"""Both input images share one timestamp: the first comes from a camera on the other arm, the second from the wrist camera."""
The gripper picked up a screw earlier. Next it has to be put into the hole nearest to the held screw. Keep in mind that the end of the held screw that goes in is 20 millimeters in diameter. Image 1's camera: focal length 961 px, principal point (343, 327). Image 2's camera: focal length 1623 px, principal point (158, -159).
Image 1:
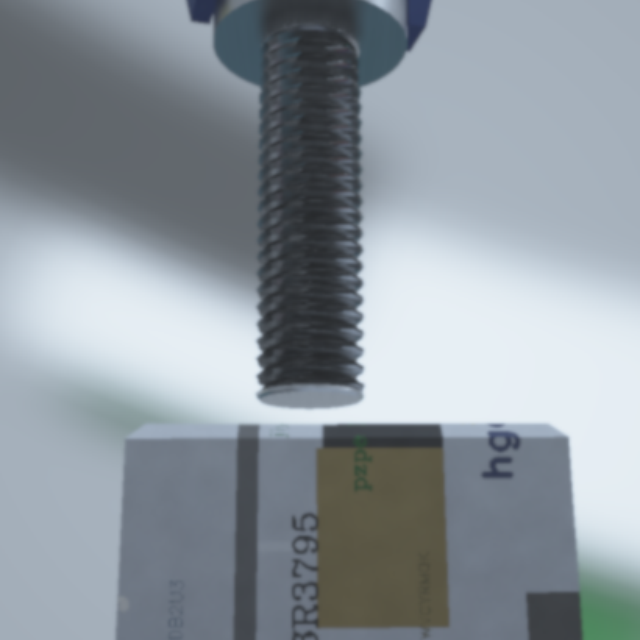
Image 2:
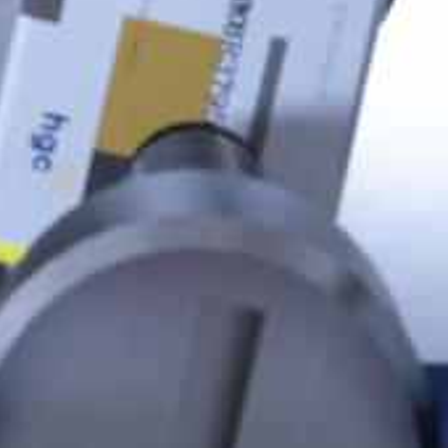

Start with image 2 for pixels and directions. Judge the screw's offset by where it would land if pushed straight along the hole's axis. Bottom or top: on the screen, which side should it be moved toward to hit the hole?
bottom
